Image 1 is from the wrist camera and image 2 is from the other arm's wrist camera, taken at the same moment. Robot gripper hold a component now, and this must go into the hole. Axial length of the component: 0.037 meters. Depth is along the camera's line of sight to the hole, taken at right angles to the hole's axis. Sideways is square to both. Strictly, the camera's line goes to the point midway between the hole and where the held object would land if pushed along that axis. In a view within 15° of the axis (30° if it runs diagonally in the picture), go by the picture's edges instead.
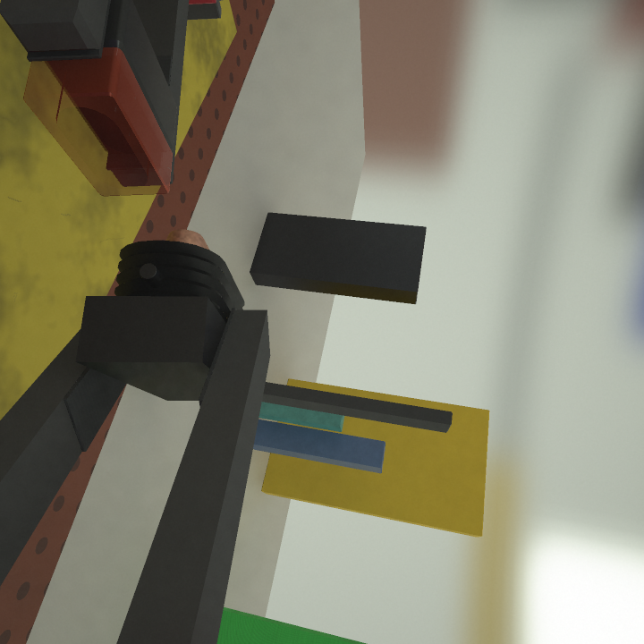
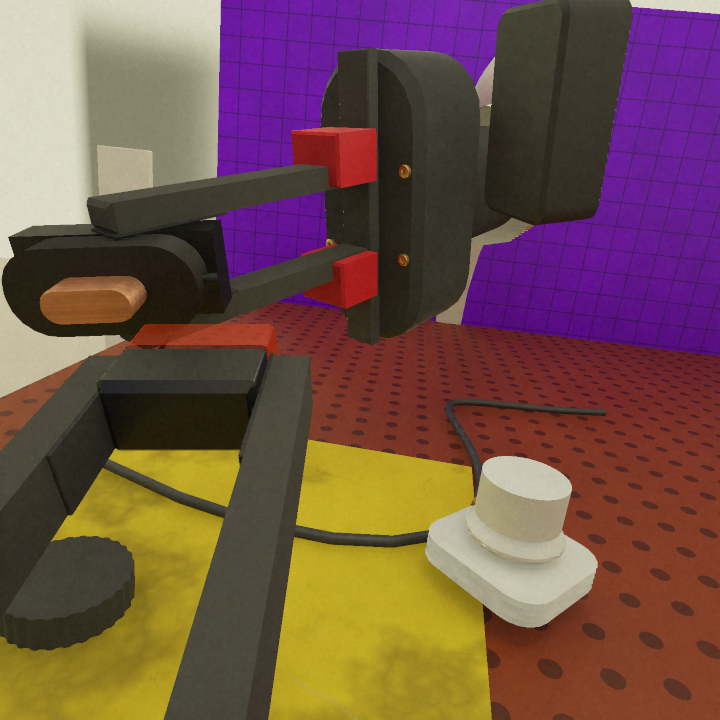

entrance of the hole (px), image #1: [106, 153]
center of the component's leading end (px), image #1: [193, 248]
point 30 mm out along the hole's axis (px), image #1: [86, 284]
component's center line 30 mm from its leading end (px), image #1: [183, 359]
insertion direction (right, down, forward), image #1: [-0.03, -0.95, 0.32]
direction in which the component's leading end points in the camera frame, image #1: [0.01, -0.96, 0.28]
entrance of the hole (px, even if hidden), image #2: [213, 355]
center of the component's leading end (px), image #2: [85, 307]
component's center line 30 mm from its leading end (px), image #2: [128, 269]
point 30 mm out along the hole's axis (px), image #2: [238, 305]
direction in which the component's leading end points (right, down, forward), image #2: [0.04, 0.46, -0.88]
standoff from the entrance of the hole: 6.1 mm
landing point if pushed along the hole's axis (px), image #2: [73, 318]
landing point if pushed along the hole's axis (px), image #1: [194, 228]
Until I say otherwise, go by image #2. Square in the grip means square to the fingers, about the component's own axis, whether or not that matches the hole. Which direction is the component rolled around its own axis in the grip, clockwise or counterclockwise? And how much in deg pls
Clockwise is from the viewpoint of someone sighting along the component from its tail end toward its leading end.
0 degrees
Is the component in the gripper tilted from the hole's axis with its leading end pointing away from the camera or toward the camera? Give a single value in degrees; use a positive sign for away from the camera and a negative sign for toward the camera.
-3
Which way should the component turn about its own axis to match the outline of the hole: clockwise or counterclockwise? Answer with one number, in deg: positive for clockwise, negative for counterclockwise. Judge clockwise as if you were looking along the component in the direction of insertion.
-1
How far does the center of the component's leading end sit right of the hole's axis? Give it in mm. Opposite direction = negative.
-29.5
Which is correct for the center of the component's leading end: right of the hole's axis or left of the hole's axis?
left
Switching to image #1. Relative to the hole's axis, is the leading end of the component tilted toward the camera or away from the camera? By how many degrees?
toward, 3 degrees
